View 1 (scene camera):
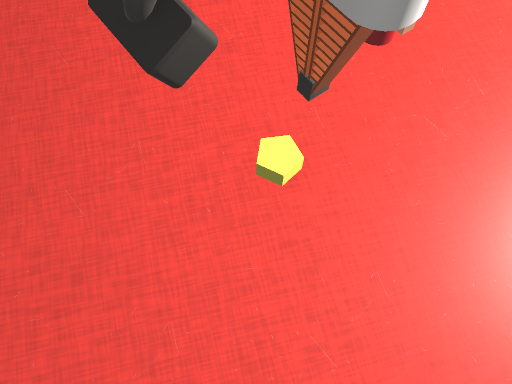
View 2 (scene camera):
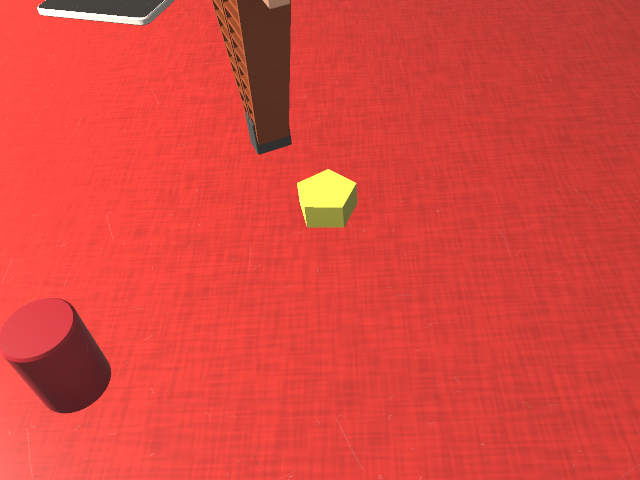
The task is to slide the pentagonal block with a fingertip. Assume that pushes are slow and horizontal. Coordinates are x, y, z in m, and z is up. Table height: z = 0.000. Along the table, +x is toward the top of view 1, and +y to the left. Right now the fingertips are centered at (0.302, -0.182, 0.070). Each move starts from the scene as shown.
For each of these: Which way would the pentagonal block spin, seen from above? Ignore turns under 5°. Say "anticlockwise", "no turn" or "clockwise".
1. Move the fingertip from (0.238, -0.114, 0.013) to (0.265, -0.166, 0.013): anticlockwise
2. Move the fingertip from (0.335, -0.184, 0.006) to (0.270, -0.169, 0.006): clockwise
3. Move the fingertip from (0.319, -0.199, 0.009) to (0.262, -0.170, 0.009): clockwise
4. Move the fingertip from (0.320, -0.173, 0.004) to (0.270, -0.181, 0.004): clockwise
